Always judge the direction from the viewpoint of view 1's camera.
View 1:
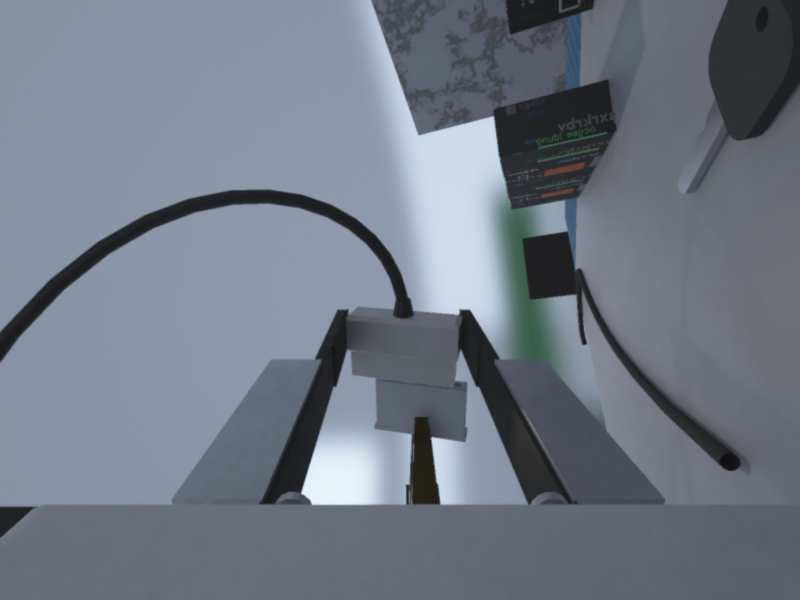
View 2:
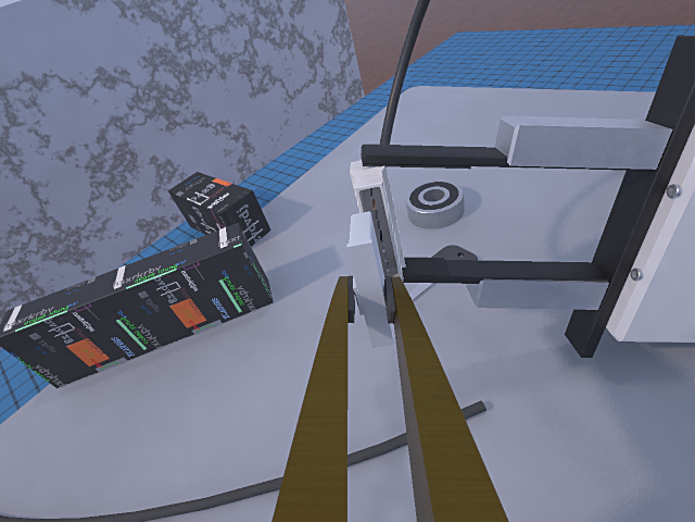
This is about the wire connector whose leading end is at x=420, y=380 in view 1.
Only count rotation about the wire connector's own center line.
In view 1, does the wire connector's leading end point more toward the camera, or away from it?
toward

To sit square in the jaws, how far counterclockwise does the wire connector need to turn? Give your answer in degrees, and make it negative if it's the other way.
+14
